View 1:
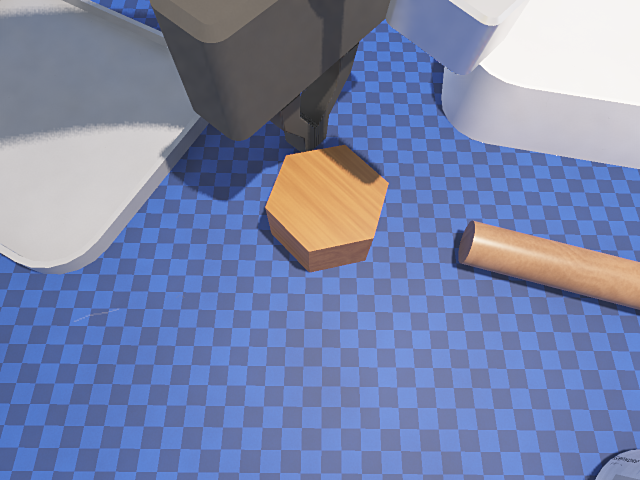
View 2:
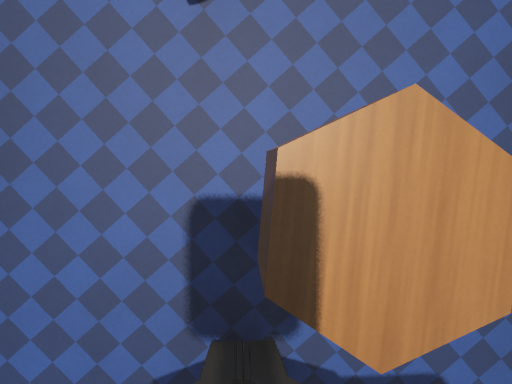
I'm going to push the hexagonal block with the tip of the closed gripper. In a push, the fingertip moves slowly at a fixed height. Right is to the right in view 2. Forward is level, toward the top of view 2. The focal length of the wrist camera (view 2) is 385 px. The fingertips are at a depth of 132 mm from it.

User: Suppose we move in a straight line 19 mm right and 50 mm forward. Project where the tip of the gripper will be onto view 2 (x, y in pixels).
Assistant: (300, 224)

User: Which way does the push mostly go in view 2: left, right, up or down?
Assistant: up

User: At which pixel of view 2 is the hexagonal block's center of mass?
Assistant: (372, 221)

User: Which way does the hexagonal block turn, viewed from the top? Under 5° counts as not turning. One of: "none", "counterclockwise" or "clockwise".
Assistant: clockwise
